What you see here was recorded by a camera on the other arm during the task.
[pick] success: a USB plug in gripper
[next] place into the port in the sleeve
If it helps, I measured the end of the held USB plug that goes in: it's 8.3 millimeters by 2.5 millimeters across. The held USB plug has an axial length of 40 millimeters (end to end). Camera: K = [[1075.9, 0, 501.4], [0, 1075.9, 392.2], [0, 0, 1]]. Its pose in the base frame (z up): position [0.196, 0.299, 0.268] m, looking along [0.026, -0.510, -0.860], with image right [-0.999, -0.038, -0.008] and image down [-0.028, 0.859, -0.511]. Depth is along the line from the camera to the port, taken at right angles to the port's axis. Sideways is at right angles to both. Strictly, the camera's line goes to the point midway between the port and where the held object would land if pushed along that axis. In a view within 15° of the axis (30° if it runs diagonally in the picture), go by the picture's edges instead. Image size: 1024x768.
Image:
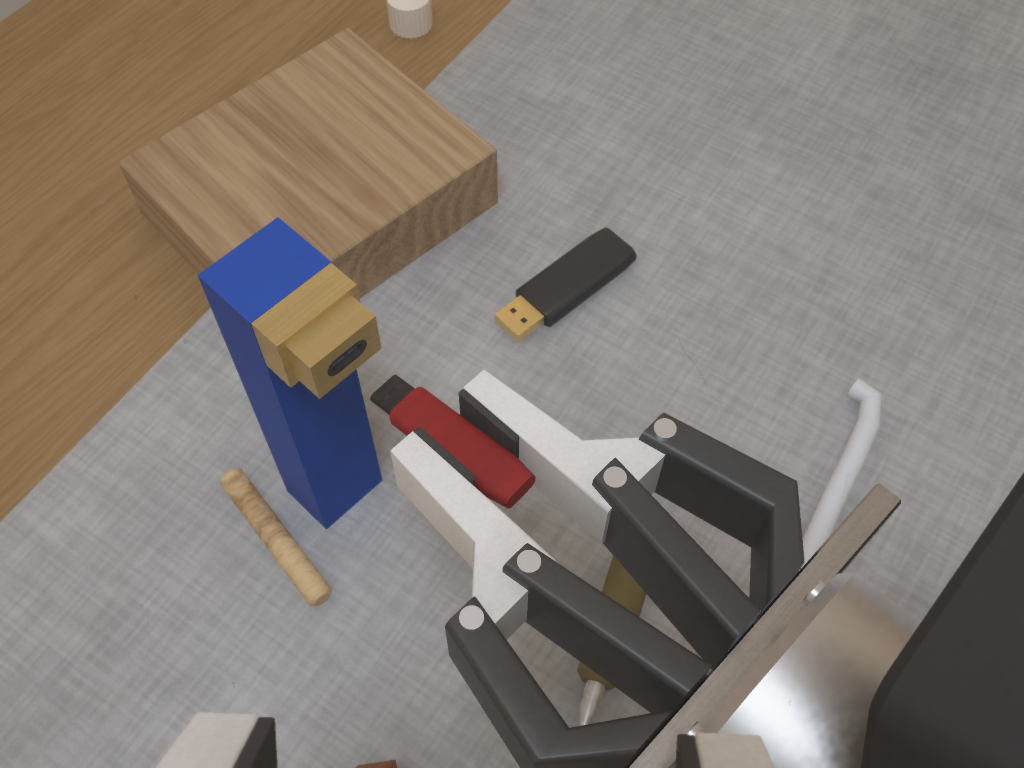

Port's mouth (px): x=347, y=357
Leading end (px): x=383, y=387
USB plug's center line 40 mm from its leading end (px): x=520, y=491
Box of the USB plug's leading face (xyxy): [369, 374, 396, 400]
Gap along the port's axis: 10.5 mm
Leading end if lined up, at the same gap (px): x=379, y=386
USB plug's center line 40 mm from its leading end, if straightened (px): x=515, y=504
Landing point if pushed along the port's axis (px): x=351, y=359
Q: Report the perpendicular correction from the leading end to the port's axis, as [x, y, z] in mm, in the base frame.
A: [0.6, 0.7, 1.5]
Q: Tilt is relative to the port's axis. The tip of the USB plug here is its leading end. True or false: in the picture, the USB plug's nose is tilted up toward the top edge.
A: False
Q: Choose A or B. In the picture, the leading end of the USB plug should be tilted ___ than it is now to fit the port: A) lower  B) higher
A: B
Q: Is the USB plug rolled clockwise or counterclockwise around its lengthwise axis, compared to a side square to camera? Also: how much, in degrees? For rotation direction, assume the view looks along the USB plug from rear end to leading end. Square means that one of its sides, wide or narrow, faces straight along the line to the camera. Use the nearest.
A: Clockwise, 21°
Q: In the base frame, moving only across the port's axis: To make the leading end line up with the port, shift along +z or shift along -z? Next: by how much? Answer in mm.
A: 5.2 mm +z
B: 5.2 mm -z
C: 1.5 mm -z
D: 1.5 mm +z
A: D
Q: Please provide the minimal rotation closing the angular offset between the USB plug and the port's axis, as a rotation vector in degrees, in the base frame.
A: [-3, -4, -2]
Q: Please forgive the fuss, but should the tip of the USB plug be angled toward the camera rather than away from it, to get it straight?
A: Yes
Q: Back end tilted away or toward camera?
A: toward
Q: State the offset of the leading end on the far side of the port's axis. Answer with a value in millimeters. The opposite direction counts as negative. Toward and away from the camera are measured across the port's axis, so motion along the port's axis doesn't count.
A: 1.7
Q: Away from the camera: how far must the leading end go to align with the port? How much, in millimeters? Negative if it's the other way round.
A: -1.7
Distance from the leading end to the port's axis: 1.8 mm
